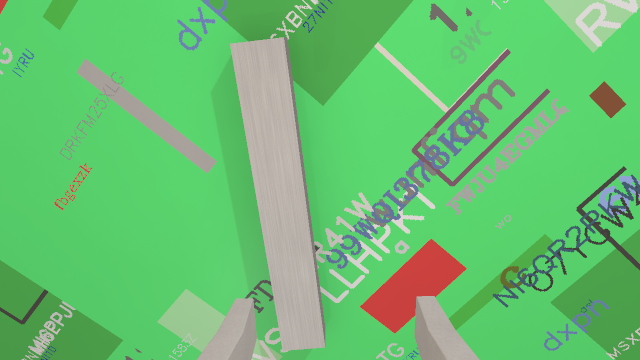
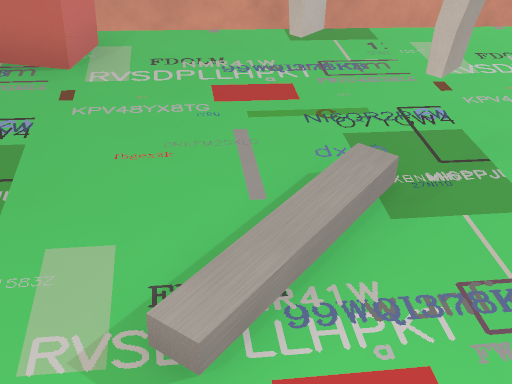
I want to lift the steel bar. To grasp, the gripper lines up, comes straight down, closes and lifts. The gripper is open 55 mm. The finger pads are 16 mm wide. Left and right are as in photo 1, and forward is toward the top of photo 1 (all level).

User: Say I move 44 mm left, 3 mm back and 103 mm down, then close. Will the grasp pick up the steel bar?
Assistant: No

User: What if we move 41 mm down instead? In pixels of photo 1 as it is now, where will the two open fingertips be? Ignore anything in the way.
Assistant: [271, 260] and [396, 258]

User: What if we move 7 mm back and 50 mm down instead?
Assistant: [274, 264] and [392, 262]

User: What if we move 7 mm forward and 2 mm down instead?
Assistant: [255, 299] and [415, 297]

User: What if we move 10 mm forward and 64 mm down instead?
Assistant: [276, 219] and [390, 217]

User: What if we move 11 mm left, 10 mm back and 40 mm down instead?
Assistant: [246, 280] and [370, 278]
